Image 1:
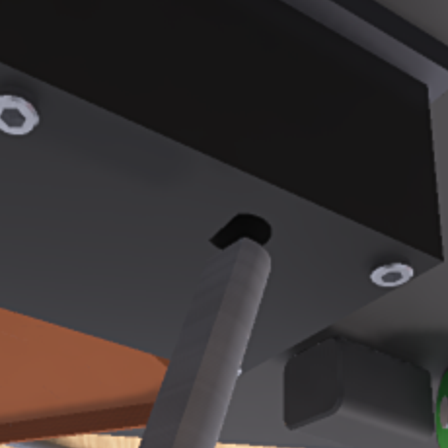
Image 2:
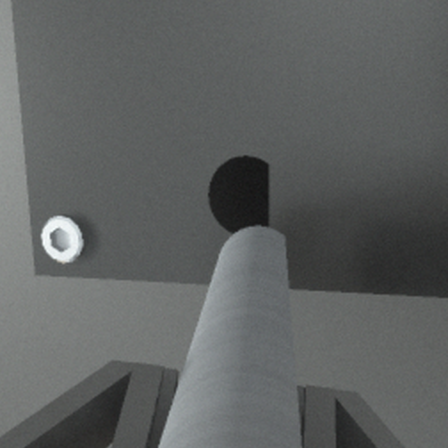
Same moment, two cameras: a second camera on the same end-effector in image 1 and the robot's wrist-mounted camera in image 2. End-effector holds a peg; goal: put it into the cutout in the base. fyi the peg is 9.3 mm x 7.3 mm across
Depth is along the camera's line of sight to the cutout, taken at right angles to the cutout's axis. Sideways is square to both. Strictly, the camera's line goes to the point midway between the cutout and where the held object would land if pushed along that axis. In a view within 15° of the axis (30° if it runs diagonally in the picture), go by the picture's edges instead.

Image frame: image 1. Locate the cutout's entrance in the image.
(239, 233)

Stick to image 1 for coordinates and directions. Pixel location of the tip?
(238, 260)

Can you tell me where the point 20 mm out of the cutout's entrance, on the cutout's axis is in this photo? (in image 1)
(235, 346)

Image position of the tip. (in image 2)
(257, 266)

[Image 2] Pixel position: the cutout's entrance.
(245, 196)

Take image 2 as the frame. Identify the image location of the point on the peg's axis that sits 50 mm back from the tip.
(245, 413)

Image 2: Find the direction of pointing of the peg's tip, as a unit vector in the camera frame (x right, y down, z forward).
[0.05, -0.33, 0.94]

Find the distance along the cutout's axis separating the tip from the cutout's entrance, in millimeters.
10.5 mm

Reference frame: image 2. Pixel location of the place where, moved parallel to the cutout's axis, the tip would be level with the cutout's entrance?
(280, 250)

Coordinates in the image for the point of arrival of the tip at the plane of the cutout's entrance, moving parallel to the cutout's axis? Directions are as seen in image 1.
(240, 199)

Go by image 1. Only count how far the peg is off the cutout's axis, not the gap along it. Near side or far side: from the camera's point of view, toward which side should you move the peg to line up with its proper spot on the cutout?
Far side

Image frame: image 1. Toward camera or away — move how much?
8.0 mm away from the camera.

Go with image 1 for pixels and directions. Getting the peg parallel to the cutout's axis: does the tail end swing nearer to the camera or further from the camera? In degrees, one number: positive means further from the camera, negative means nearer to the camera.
8

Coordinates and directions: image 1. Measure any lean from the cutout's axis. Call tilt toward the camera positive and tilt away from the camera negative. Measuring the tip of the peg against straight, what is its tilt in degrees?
-8°

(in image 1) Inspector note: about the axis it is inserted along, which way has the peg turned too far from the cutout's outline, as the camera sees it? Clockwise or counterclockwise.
clockwise

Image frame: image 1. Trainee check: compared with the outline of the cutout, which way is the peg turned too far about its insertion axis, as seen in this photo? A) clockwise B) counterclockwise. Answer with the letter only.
A
